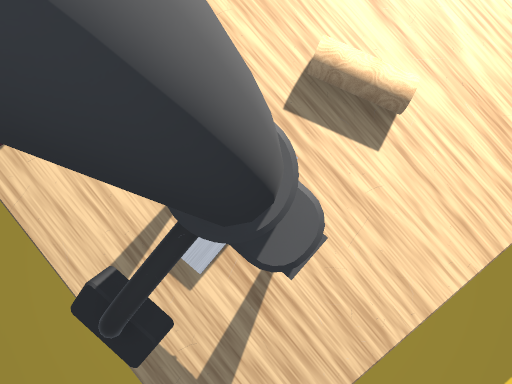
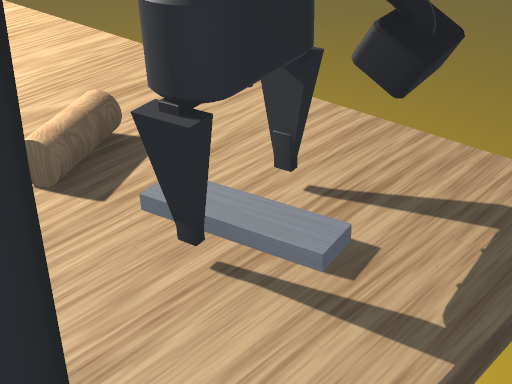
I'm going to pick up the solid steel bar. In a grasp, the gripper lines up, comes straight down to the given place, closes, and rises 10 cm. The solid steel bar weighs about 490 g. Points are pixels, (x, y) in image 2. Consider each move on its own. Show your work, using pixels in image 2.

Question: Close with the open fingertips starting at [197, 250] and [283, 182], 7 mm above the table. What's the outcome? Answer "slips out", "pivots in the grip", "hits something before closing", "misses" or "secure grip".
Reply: Way in: clear.
The fingers overlap it by 6 mm from their tips.
Width at the pads: 37 mm
Once gripped, the pads press on it head-on.
Weight: about 490 g
Center of mass: [241, 216], 0 mm horizontally from the middle of where it's gripped
The pads can hold that.
Answer: secure grip

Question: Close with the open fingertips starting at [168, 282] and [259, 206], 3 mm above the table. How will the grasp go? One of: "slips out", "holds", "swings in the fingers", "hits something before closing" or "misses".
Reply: Way in: clear.
The fingers overlap it by 10 mm from their tips.
Width at the pads: 36 mm
Once gripped, the pads press on it head-on.
Weight: about 490 g
Center of mass: [241, 216], 0 mm horizontally from the middle of where it's gripped
The pads can hold that.
Answer: holds

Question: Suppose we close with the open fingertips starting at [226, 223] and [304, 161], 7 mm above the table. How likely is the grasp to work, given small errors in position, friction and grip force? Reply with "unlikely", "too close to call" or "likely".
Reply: Way in: a finger hits the solid steel bar at [233, 219].
Answer: unlikely
